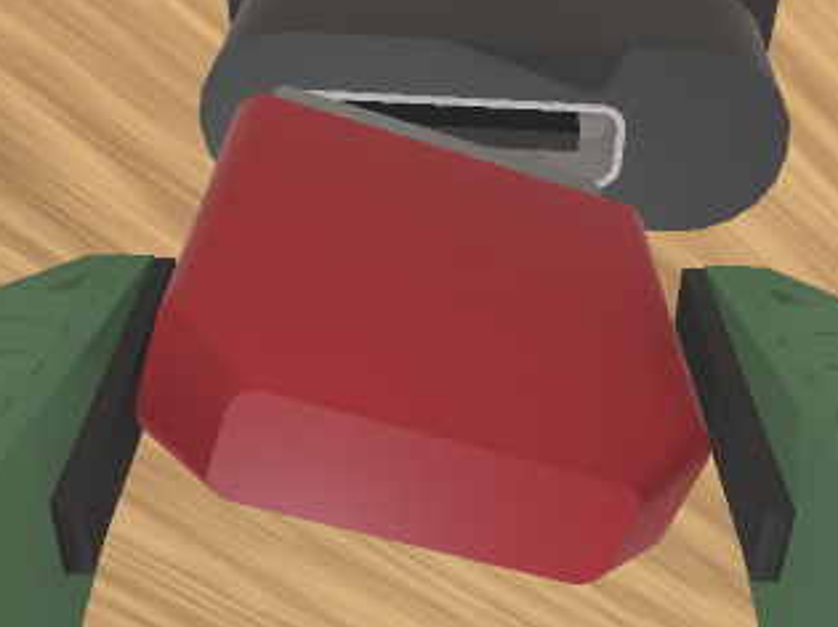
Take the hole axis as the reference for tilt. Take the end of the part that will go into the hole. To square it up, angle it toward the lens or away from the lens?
Toward the lens
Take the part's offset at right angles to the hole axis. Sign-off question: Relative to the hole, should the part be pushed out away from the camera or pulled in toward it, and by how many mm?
Out away from the camera, 2.8 mm
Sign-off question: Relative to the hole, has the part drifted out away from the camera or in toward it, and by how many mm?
In toward the camera, 2.8 mm
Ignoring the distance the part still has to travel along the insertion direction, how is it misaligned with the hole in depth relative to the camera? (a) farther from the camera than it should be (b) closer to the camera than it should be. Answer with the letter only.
b
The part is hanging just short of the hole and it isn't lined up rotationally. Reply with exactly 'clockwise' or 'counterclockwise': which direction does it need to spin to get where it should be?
counterclockwise
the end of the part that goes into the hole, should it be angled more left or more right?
right
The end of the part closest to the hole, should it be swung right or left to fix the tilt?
It should be swung right.
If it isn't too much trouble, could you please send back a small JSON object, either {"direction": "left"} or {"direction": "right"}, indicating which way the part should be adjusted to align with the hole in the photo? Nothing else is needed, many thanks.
{"direction": "right"}
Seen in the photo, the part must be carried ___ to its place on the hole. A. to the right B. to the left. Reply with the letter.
A
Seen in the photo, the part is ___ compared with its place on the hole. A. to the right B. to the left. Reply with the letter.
B
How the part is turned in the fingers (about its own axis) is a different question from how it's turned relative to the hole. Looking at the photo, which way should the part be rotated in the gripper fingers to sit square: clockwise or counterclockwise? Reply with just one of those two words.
counterclockwise
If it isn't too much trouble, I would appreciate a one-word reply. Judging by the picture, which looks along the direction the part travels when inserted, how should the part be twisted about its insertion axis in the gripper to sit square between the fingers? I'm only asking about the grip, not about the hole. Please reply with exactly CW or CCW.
CCW
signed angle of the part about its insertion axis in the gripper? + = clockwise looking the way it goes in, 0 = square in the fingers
+17°
